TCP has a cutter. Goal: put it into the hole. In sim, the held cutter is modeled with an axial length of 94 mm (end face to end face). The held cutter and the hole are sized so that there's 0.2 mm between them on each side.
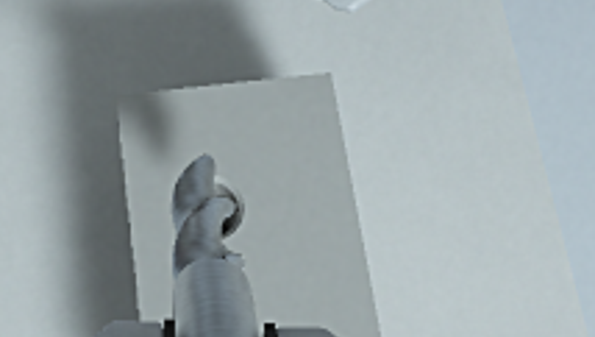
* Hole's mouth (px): (209, 207)
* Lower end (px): (200, 181)
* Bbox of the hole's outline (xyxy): [180, 179, 238, 236]
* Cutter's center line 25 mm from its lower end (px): (205, 227)
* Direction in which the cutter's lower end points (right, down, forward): [-0.02, -0.19, 0.98]
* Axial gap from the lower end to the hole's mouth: 13.4 mm
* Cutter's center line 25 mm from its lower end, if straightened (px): (205, 131)
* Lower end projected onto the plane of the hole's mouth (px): (197, 204)
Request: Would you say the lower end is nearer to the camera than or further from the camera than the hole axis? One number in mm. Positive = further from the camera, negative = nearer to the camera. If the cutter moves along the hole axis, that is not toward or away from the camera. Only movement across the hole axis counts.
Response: 0.4
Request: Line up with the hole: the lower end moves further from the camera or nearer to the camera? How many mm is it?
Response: 0.4 mm nearer
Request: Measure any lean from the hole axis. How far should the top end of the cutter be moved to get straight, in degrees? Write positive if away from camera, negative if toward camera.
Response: +34°
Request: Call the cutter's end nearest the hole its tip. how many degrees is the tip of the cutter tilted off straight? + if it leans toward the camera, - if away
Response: -34°
